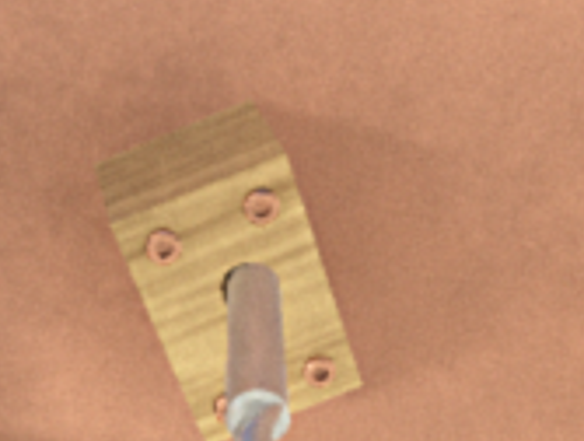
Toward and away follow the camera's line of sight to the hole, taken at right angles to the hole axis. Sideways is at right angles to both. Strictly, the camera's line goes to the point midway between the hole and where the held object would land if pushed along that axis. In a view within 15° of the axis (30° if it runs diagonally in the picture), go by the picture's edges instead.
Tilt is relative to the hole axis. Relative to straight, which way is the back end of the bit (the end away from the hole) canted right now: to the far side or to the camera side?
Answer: Camera side
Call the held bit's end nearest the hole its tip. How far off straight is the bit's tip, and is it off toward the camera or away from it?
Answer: 6°, away from the camera
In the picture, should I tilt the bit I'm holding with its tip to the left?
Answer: Yes
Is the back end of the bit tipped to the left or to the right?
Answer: left
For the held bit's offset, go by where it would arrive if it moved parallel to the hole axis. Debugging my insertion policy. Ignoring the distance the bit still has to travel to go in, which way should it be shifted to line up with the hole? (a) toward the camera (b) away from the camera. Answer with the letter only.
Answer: b
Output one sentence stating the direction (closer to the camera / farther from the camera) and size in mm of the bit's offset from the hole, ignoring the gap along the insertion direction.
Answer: The bit is 5.4 mm closer to the camera.
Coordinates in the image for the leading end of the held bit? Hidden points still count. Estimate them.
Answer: [253, 285]
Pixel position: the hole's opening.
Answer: [246, 287]
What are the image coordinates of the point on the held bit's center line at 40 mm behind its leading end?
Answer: [258, 435]
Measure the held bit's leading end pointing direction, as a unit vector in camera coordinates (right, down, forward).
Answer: [0.00, -0.57, 0.82]
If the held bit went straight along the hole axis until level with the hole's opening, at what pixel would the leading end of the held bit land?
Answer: [238, 252]
